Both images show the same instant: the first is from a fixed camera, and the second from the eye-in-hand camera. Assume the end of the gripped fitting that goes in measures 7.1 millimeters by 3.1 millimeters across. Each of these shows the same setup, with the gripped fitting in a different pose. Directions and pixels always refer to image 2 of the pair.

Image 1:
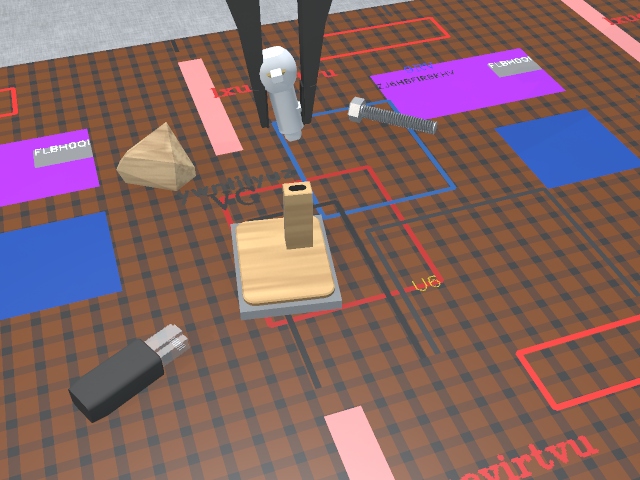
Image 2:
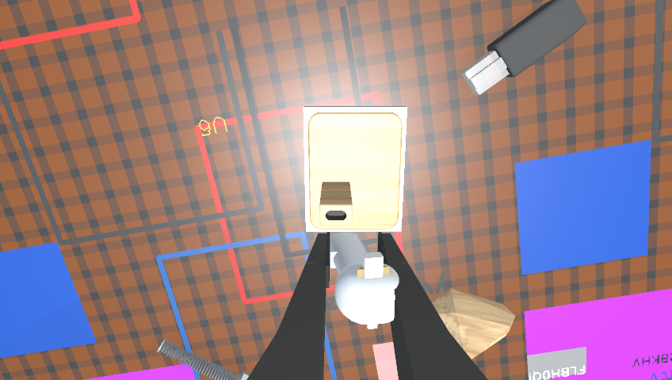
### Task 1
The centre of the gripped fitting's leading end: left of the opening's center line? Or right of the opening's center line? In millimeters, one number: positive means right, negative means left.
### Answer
1.3
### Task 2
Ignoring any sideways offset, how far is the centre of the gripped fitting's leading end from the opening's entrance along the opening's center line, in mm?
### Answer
29.7 mm

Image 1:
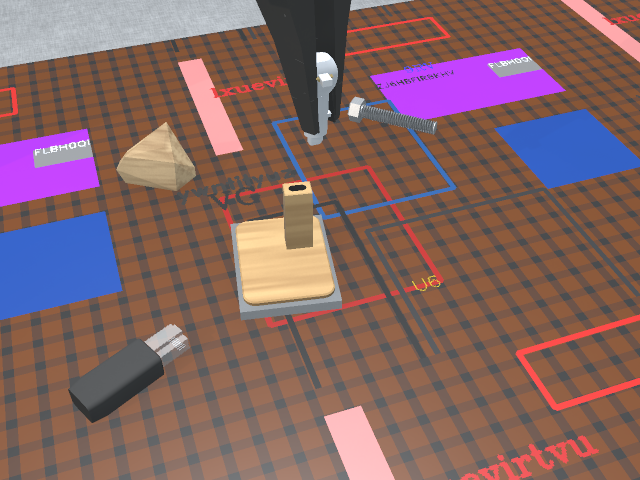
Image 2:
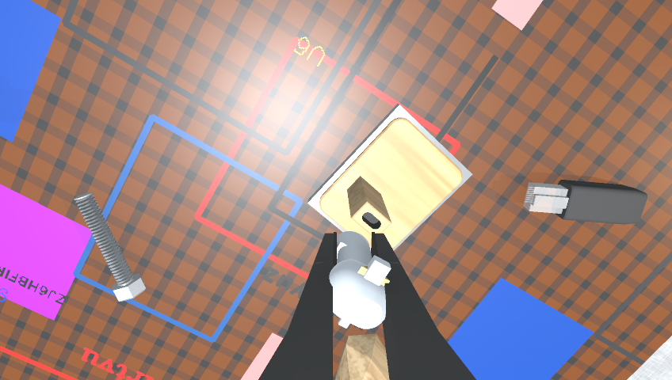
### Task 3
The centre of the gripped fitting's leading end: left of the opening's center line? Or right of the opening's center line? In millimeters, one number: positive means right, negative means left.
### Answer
-7.2
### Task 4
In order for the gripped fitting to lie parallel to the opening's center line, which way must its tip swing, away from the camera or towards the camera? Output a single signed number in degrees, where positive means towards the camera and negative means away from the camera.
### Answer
2
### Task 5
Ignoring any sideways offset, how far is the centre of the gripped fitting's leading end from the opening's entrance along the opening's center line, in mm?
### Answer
21.7 mm

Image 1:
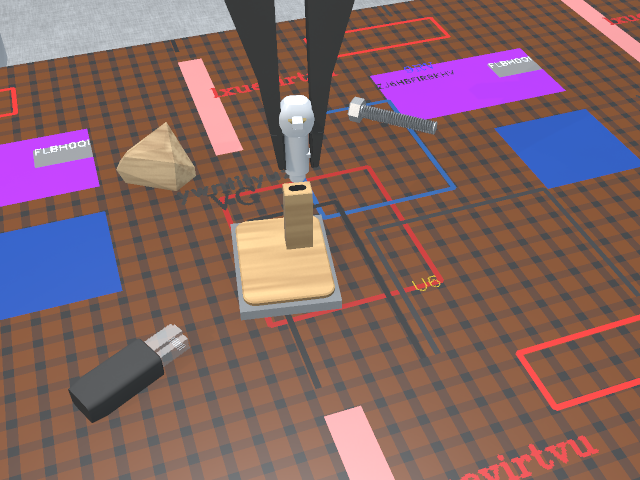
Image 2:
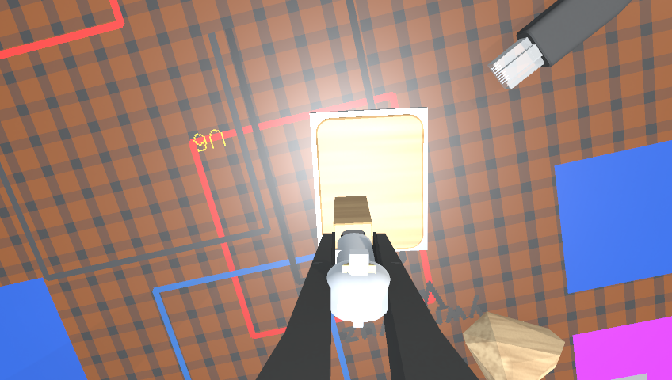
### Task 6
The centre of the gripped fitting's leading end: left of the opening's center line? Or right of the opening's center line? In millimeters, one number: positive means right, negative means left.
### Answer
0.1
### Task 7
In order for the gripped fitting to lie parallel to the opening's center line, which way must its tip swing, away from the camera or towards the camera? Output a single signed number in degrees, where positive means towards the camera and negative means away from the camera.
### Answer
0
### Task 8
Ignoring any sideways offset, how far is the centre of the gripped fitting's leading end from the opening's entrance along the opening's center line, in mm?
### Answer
5.2 mm
